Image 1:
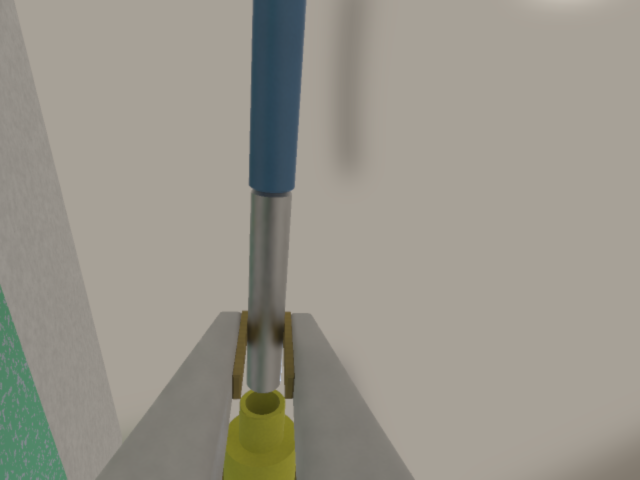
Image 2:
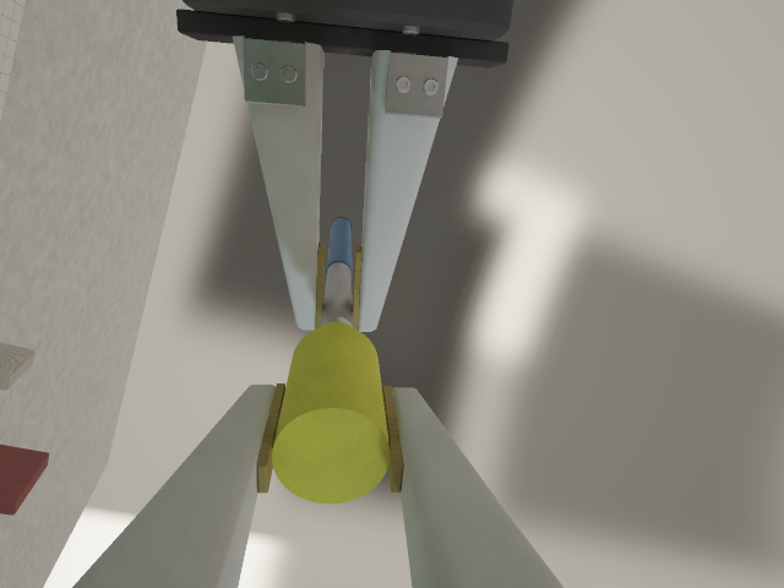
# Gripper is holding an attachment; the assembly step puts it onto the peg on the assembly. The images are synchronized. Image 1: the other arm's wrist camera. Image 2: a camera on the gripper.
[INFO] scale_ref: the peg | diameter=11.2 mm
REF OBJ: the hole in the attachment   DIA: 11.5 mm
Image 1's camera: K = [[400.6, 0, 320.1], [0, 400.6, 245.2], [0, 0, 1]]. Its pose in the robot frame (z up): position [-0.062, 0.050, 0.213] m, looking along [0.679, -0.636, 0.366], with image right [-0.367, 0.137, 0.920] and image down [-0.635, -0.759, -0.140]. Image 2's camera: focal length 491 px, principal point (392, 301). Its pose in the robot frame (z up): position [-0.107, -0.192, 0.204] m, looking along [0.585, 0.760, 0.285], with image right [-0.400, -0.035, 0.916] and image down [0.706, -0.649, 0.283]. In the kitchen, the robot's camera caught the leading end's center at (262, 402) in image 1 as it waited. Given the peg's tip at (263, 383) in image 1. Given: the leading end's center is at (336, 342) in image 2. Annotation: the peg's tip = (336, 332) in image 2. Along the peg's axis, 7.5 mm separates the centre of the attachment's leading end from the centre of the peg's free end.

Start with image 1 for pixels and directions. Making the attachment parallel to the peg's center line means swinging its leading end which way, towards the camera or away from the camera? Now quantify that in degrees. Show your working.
Leading end at (262, 402)
30 mm back along its center line: (259, 467)
If it were straight, that would be at (259, 467)
The difference has a component of 0.0 px towards the camera
At about 2.42 px/mm, that's 0.0 / 2.42 = 0.0 mm
Its tail end leans asin(0.0 / 30) = 0° that way
Final answer: 0°
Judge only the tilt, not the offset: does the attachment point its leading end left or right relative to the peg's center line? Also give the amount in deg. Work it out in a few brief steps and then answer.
Leading end at (262, 402)
30 mm back along its center line: (259, 467)
If it were straight, that would be at (259, 467)
The difference has a component of 0.0 px left
At about 2.79 px/mm, that's 0.0 / 2.79 = 0.0 mm
Its tail end leans asin(0.0 / 30) = 0° that way
Final answer: 0°
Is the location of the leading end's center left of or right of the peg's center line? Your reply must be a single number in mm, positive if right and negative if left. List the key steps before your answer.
Leading end at (262, 402), peg at (263, 383)
Gap along the axis ≈ 7.5 mm
Pushed straight on, it lands at (263, 383)
Its miss has a component of 0.0 px right
Scale that way ≈ 3.07 px/mm
Offset = 0.0 / 3.07 = 0.0 mm
Final answer: 0.0
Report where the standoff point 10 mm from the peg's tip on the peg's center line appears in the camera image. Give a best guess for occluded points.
(262, 407)
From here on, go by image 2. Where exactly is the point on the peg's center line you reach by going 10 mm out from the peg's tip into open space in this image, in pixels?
(336, 346)
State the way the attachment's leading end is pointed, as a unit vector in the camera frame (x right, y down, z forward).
[-0.09, -0.36, 0.93]
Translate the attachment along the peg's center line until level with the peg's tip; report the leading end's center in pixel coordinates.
(336, 333)
